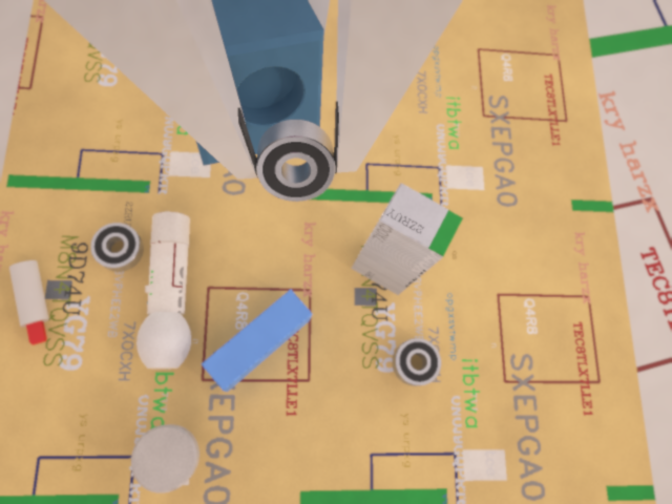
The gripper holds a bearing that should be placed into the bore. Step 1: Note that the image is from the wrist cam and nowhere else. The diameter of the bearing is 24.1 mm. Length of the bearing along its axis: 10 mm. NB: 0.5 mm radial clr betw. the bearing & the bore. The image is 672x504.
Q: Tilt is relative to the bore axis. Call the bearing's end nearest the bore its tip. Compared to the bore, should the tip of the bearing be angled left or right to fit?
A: Left.

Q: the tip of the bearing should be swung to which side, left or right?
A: left

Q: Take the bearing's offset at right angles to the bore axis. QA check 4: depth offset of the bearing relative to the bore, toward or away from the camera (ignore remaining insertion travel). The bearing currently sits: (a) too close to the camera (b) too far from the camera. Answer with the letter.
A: a

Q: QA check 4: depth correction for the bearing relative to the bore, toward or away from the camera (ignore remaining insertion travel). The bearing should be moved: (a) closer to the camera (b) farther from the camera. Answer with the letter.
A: b

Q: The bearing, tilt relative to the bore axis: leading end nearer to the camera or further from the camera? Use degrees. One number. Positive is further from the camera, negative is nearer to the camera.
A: +18

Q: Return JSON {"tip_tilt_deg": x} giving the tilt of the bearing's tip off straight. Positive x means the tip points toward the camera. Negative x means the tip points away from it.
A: {"tip_tilt_deg": -18}

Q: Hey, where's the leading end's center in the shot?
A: (295, 153)

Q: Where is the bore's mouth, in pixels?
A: (270, 98)

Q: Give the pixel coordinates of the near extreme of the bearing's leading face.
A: (284, 120)

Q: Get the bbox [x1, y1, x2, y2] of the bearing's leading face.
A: [257, 119, 333, 184]

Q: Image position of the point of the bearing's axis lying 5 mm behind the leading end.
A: (295, 162)

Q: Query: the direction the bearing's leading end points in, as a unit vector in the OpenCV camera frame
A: [-0.07, -0.68, 0.73]

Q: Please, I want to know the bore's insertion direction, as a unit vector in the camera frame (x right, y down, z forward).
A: [-0.34, -0.80, 0.50]

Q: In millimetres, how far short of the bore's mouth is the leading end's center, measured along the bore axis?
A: 29.9 mm

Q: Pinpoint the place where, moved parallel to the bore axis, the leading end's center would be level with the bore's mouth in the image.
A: (269, 92)
